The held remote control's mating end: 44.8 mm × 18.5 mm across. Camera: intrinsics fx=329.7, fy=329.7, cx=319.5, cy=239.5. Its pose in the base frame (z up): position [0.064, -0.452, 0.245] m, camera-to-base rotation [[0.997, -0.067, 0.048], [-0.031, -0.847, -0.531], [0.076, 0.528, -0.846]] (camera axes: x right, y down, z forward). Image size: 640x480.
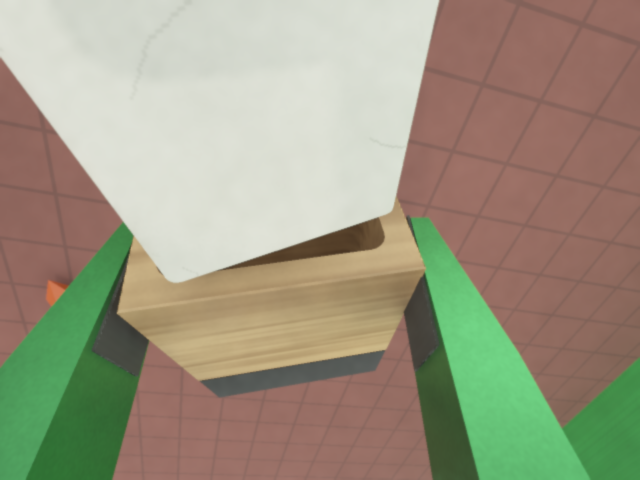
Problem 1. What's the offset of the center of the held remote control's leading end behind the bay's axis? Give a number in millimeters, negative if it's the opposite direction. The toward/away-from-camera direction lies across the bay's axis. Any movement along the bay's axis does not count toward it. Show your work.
Tip at [276, 212], bay at [271, 223]
Gap along the axis ≈ 5.8 mm
Pushed straight in, it lands at [279, 230]
Its miss has a component of 8.3 px toward the viewer
Scale that way ≈ 3.59 px/mm
Offset = 8.3 / 3.59 = 2.3 mm
Answer: -2.3

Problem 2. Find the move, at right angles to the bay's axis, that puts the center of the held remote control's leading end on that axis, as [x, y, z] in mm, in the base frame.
[-1.7, 0.8, -2.0]

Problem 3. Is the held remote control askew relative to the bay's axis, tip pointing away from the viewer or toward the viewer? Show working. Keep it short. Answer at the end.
If it were straight, the held remote control would be seen about 42° from end-on
It's seen about 43° from end-on
Its rear end leans 43 - 42 = 1° away from the viewer, so its tip points toward the viewer
Answer: toward

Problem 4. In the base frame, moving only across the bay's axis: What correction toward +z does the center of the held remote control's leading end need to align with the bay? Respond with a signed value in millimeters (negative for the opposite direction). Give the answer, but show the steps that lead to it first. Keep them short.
Move to the right ≈ -1.4 mm, along [0.99, 0.05, -0.12]
Move away from the viewer ≈ 2.3 mm, along [-0.13, 0.37, -0.92]
z: -1.4 × -0.12 + 2.3 × -0.92 = -1.9 mm
Answer: -1.9

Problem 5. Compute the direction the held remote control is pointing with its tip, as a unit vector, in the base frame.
[0.02, -0.94, -0.34]

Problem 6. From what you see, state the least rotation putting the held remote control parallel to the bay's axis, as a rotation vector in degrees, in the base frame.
[2, 0, -1]

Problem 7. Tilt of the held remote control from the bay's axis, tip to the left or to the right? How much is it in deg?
1° right

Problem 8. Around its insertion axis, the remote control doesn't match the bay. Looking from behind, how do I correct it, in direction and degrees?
Clockwise by 13°
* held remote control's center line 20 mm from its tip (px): [260, 123]
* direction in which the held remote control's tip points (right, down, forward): [0.02, 0.61, 0.79]
